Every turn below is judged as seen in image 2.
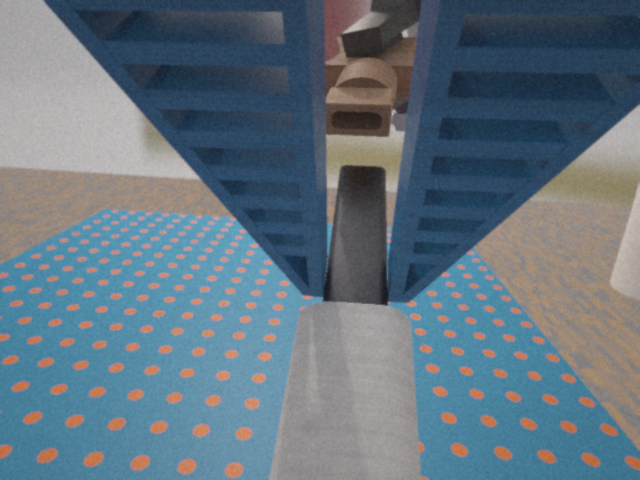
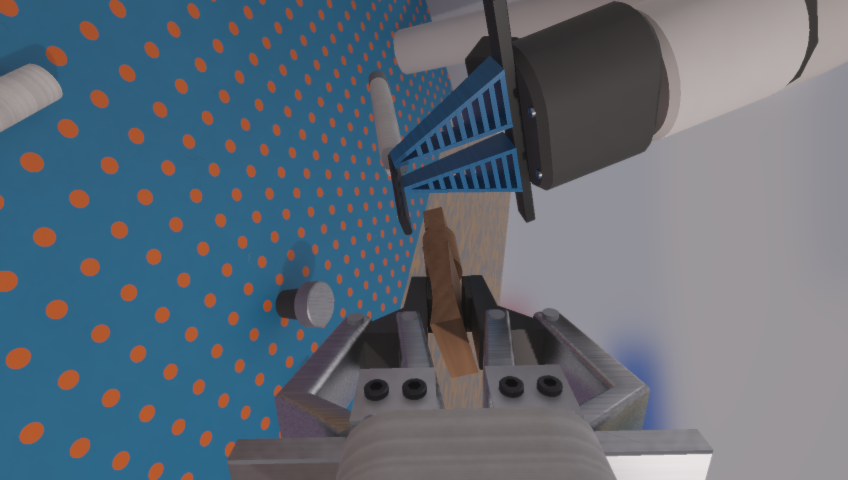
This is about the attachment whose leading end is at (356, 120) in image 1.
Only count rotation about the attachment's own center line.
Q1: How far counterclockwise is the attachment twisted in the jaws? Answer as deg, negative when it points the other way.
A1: 13
